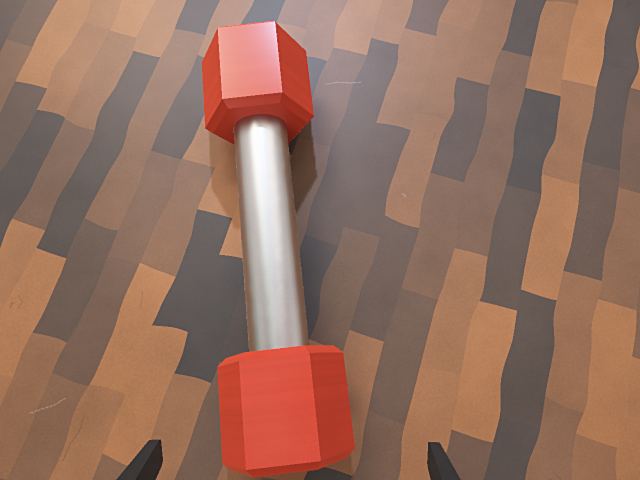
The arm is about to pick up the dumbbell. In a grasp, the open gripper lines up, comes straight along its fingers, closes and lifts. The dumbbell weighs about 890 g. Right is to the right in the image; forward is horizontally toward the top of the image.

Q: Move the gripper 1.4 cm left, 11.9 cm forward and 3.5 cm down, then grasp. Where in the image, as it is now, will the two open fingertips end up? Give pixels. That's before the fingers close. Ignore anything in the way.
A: (182, 124) and (358, 123)

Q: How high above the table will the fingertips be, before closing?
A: 4.2 cm

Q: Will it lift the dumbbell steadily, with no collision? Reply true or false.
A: false
